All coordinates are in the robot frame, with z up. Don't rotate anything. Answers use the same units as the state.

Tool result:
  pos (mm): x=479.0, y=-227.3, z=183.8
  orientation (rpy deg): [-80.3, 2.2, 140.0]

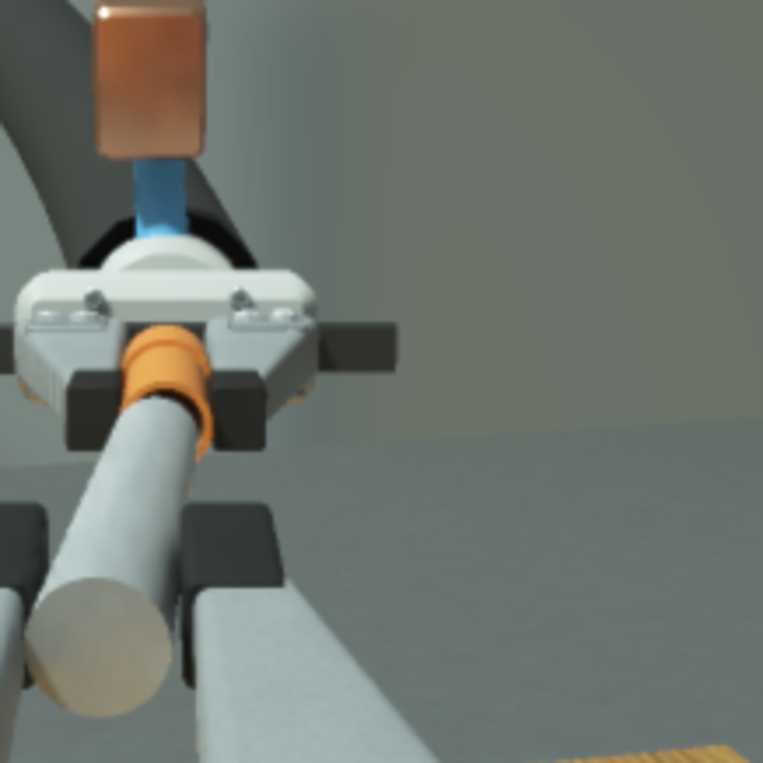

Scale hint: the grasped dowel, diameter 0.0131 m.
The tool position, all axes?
x=479.0, y=-227.3, z=183.8
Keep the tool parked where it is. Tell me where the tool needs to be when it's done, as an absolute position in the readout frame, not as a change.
x=479.0, y=-227.3, z=183.8
